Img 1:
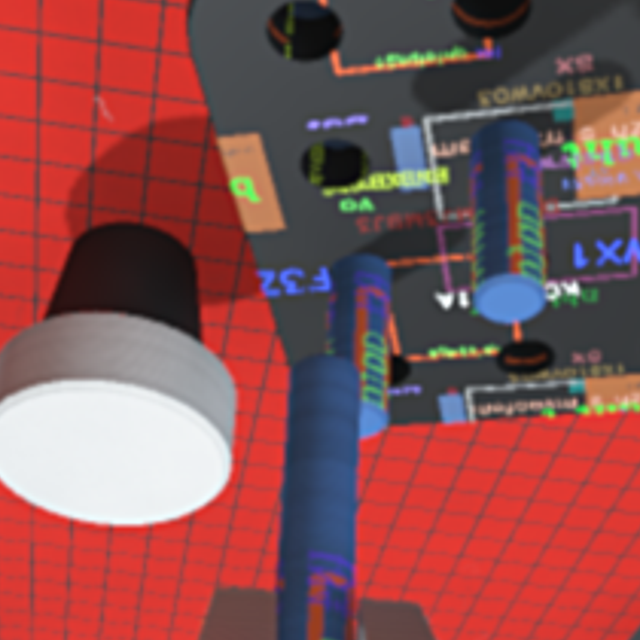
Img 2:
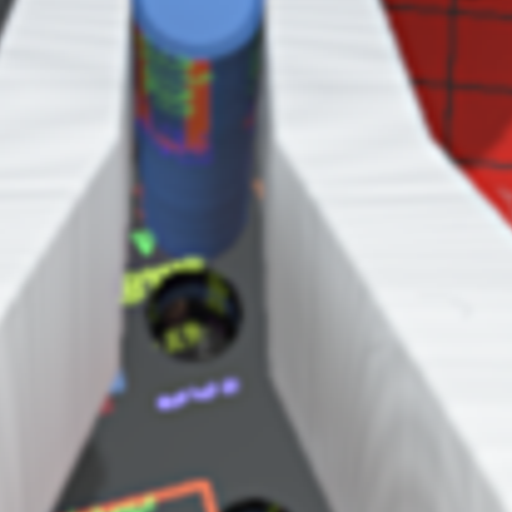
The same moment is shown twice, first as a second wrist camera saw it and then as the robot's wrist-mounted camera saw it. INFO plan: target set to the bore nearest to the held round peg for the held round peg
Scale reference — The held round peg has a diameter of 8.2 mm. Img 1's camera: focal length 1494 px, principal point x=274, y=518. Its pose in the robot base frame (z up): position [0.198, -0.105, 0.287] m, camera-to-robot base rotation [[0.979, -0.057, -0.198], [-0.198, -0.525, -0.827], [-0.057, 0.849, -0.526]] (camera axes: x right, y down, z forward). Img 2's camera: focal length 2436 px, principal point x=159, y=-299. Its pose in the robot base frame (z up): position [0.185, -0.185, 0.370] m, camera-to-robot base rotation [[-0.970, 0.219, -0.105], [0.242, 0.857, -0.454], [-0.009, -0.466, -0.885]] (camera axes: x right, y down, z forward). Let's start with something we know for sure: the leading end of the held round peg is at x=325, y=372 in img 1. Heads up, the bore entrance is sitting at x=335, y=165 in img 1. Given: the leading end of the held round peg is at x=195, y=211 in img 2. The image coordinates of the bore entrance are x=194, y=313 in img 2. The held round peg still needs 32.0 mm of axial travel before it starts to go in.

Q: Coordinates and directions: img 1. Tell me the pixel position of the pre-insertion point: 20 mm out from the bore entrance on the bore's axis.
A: x=329, y=289
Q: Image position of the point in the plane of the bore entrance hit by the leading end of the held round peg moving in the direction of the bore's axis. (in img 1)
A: x=335, y=165
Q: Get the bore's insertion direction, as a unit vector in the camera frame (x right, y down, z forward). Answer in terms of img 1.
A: [0.06, -0.85, 0.53]
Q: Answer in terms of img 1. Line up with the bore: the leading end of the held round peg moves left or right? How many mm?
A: 0.0 mm
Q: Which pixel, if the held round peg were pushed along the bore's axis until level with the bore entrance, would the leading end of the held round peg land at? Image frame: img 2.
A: x=194, y=312
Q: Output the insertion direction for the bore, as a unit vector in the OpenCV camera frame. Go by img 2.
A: [0.01, 0.47, 0.88]
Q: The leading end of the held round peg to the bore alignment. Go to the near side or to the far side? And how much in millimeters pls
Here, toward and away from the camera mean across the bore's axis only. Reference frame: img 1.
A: near side, 0.1 mm
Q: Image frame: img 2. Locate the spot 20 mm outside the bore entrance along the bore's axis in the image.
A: x=195, y=253
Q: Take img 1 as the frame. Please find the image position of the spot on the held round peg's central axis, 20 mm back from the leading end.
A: x=317, y=524
